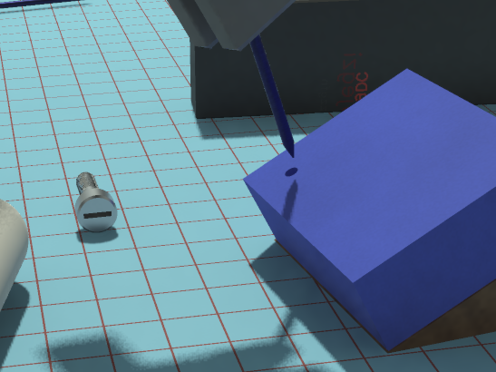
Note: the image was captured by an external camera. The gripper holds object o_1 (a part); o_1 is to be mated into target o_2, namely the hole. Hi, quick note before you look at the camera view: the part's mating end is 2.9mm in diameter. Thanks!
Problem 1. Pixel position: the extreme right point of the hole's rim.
(297, 168)
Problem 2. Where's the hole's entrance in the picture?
(291, 172)
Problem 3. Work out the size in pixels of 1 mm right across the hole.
3.9
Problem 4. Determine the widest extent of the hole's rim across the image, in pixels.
14 px
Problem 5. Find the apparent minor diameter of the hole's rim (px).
7 px
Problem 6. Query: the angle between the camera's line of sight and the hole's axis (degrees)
60°
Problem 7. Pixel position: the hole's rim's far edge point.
(289, 168)
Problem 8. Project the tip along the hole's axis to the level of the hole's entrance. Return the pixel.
(299, 169)
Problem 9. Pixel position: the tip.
(293, 157)
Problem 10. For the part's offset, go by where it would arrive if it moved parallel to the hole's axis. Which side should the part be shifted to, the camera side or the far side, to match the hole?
The far side, 1.0 mm.
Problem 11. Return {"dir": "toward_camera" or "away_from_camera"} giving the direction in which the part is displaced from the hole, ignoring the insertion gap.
{"dir": "toward_camera"}
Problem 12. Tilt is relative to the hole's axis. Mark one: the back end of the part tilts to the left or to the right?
right
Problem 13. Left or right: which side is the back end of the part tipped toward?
Right
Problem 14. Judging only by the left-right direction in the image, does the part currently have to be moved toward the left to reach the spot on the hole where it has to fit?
Yes
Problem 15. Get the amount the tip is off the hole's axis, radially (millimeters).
2.3 mm
